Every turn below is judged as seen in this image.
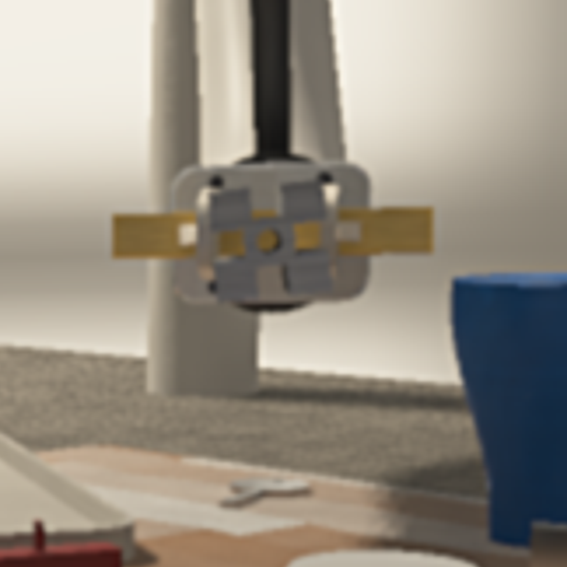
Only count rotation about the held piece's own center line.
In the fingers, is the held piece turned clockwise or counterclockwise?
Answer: counterclockwise
